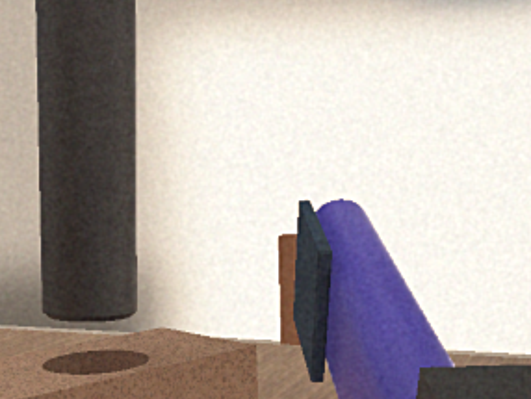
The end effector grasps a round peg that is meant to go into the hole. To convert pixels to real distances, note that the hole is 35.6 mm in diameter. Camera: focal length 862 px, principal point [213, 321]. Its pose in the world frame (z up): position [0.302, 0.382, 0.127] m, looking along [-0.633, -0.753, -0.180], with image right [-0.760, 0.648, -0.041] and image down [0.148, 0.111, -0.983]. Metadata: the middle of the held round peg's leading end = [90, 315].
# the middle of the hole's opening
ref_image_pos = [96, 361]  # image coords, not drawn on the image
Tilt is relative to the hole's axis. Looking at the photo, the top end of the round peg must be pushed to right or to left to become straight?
left
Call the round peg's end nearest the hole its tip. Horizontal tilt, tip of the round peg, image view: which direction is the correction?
Right
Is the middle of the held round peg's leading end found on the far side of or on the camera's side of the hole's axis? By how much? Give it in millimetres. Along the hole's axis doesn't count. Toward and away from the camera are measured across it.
Unclear from this view: probably between 9.0 mm to the camera's side and 4.0 mm to the far side. I'd look again from closer, or from another side.
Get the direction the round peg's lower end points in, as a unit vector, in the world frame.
[0.06, -0.01, -1.00]
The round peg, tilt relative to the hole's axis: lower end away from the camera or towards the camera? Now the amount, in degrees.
towards, 1 degree
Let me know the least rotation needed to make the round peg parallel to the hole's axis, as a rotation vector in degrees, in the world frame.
[1, 3, 0]
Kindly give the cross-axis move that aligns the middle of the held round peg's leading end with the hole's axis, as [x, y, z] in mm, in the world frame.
[-0.5, 1.1, 0.0]
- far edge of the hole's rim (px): [95, 350]
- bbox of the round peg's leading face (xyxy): [48, 310, 131, 322]
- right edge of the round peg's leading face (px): [131, 315]
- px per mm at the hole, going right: 3.0
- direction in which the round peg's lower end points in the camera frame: [-0.01, 0.99, 0.15]
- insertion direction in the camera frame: [0.04, 0.98, 0.18]
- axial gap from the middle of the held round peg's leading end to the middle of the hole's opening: 15.3 mm
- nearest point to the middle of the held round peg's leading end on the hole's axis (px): [93, 316]
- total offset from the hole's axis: 1.2 mm
